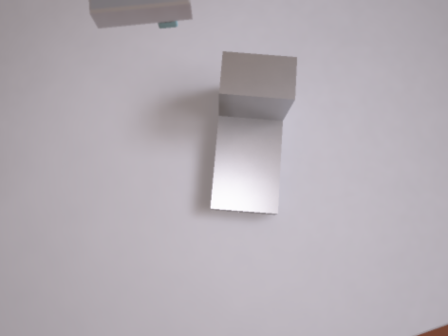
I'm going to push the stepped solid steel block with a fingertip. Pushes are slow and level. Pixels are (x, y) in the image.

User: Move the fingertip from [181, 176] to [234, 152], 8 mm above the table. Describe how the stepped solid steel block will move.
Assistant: It slides, and turns counterclockwise by about 15° (seen from above).
